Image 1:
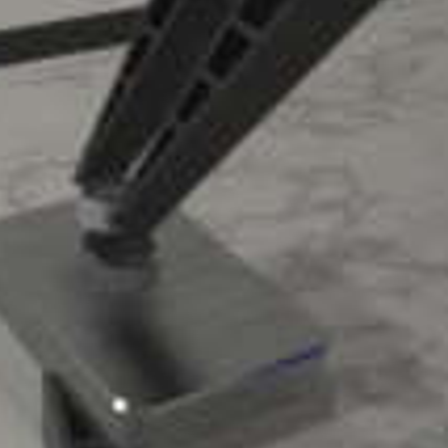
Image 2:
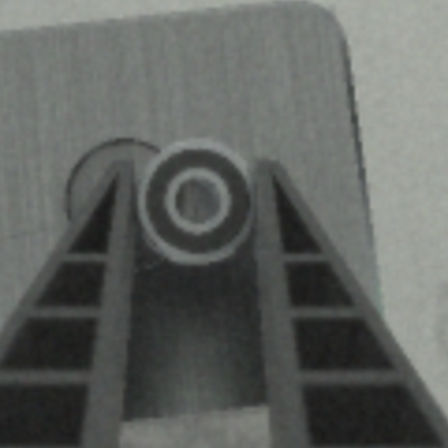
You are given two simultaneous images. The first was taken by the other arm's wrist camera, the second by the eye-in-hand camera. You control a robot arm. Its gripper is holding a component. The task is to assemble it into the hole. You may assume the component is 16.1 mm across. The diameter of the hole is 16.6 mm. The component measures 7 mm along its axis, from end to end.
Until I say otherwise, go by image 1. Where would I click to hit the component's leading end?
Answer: [108, 216]
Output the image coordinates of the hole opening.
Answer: [121, 245]
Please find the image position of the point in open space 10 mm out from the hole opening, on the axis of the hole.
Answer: [126, 210]
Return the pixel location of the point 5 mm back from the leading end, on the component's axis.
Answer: [109, 198]
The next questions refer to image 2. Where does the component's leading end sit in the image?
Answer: [192, 204]
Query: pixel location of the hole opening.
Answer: [124, 198]
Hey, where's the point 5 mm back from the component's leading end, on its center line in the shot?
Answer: [196, 201]
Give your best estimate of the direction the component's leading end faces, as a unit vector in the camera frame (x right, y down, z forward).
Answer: [-0.10, 0.17, 0.98]
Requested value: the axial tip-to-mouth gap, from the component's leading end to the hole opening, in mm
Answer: 2.5 mm
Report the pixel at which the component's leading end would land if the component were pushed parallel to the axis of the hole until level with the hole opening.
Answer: [192, 205]
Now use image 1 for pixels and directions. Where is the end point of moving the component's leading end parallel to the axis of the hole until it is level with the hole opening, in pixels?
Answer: [107, 224]
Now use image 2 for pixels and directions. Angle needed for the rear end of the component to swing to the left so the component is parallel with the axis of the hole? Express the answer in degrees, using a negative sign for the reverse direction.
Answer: 6
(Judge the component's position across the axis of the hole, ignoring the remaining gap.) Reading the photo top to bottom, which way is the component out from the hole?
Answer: Toward the bottom
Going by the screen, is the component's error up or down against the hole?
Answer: The error is down on the screen.
